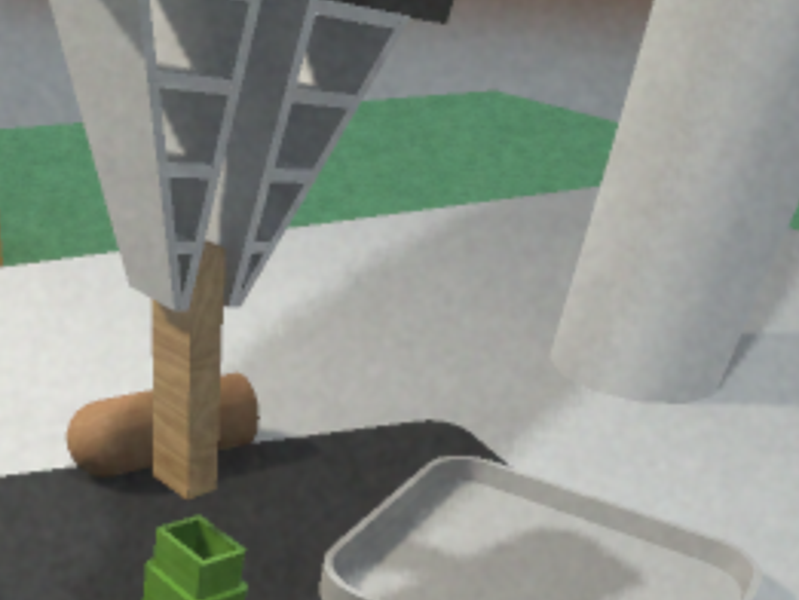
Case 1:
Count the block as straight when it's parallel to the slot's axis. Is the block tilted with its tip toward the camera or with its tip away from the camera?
It's tilted 4° with its tip away from the camera.

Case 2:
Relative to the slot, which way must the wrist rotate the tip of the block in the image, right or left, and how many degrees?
Left, 5 degrees

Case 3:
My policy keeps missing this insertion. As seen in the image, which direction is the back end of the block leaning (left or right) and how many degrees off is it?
Left, 5 degrees

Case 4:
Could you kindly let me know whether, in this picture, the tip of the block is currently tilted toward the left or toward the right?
The tip is tilted toward the right.

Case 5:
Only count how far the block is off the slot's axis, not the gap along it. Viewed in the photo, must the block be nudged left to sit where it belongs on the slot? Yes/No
No

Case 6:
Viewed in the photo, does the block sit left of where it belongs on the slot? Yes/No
Yes

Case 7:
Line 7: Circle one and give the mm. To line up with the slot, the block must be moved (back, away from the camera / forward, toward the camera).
Forward, toward the camera, 7.0 mm

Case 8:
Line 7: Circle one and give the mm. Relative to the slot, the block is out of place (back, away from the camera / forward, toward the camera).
Back, away from the camera, 7.0 mm
